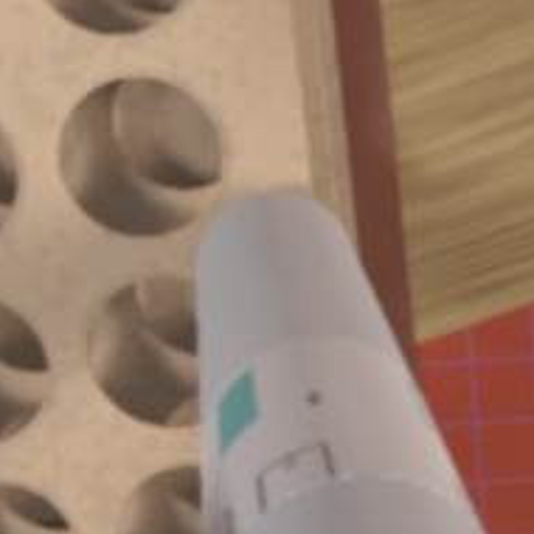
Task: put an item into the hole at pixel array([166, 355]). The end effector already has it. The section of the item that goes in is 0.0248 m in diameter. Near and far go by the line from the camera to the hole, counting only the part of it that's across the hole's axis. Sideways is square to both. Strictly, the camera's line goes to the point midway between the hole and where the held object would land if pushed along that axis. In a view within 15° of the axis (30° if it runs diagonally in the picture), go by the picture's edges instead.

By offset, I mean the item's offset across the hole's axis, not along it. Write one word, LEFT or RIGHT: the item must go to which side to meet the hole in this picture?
LEFT

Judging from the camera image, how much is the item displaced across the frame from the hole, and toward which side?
8.5 mm toward the right

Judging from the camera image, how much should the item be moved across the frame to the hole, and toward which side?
8.5 mm toward the left

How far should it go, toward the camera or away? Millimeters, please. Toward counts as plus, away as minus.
-26.1 mm

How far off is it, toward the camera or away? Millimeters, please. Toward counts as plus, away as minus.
+26.1 mm

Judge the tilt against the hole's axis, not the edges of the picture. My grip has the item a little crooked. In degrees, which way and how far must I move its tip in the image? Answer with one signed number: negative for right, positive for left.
-10°

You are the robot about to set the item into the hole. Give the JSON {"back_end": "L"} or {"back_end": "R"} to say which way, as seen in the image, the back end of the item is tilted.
{"back_end": "R"}
